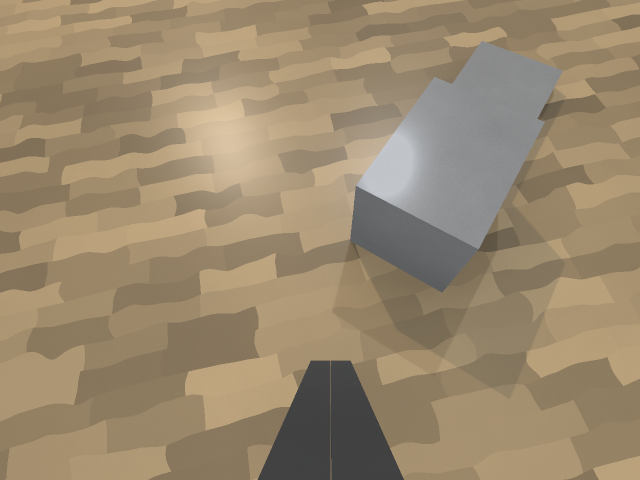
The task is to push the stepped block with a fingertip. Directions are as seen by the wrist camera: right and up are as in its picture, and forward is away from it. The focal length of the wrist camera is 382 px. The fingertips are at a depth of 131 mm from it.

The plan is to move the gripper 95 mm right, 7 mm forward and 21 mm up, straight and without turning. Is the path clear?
Yes

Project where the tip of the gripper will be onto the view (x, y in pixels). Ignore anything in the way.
[592, 303]

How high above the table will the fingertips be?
15 mm

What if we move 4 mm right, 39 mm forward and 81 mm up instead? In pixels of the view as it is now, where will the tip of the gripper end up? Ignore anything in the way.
[337, 156]

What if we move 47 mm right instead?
[465, 366]

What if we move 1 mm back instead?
[330, 367]

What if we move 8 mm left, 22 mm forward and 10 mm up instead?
[308, 322]
